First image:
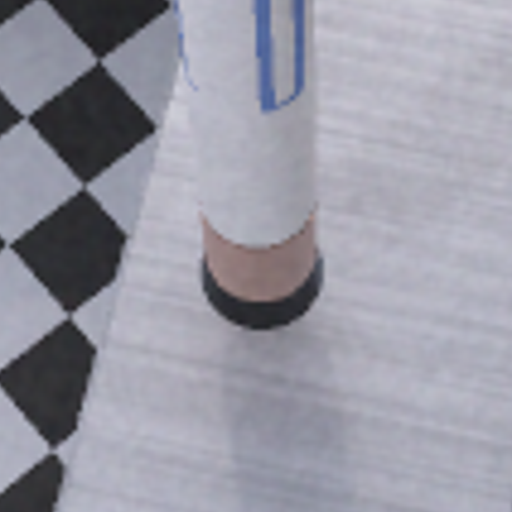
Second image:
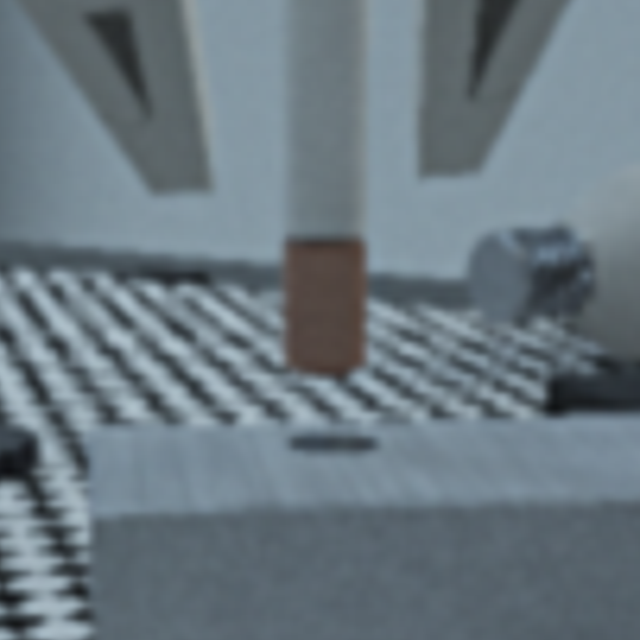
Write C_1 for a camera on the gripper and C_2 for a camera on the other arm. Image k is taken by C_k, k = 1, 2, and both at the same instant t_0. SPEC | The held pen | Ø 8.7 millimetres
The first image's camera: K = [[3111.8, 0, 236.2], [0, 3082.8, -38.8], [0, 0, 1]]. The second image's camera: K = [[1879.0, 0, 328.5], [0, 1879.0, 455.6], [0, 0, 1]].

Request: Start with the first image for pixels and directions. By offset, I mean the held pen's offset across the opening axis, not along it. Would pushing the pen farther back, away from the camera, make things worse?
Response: No
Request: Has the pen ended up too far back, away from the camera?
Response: No
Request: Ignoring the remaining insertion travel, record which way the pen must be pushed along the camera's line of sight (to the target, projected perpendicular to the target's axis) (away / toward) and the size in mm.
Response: Away, 1 mm
